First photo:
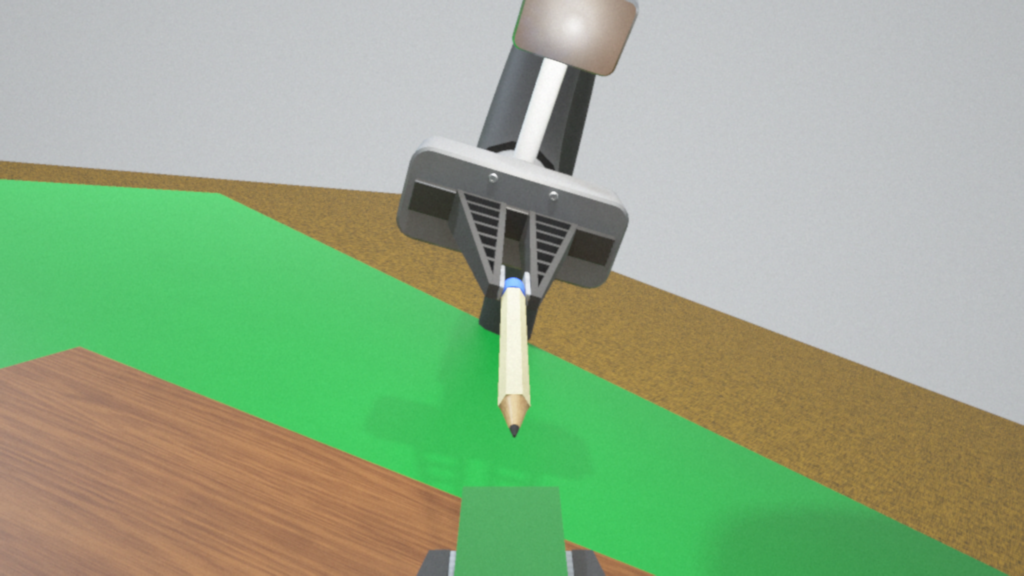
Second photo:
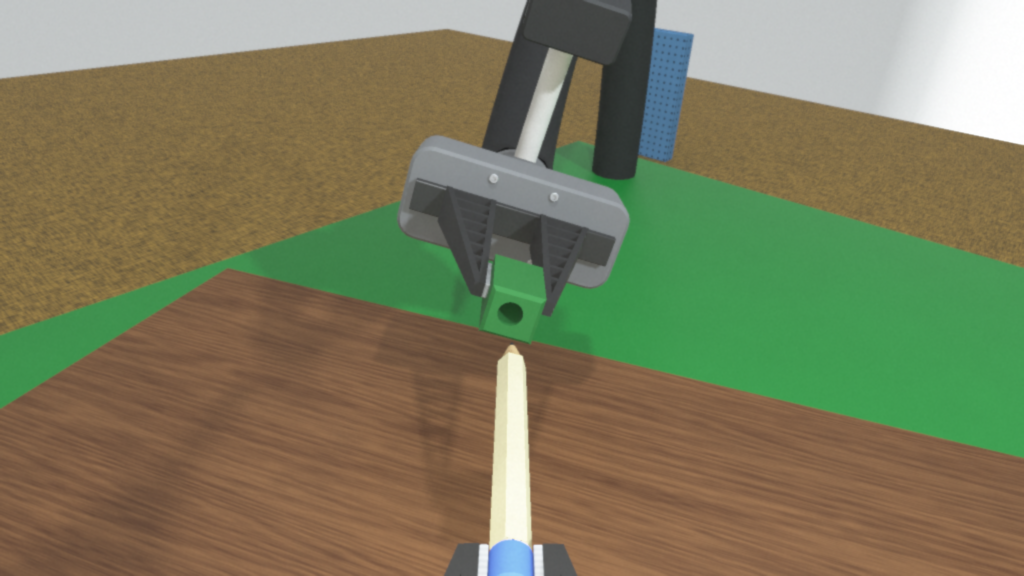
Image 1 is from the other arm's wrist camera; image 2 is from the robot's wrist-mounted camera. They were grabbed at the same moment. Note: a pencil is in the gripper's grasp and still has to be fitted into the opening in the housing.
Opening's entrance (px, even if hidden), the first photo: (515, 515)
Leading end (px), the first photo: (514, 436)
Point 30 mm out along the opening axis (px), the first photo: (514, 438)
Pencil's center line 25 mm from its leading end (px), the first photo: (513, 388)
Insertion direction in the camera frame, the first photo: [0.00, 0.37, -0.93]
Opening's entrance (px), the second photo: (510, 314)
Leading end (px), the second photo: (511, 343)
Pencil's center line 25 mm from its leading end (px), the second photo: (511, 380)
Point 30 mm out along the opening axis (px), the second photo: (509, 350)
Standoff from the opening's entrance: 28 mm
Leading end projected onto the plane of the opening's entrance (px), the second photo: (512, 309)
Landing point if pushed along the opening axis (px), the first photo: (514, 508)

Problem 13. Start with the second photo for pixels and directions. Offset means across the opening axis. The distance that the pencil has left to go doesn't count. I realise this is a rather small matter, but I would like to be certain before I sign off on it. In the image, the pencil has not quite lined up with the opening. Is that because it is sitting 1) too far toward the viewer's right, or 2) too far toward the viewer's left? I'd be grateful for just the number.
1

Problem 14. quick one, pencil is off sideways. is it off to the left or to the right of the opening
to the right

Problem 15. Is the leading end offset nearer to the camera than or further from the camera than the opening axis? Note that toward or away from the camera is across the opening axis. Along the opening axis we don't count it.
Nearer

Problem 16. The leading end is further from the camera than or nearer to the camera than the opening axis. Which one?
Nearer

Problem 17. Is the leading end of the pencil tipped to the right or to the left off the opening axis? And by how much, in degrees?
0°
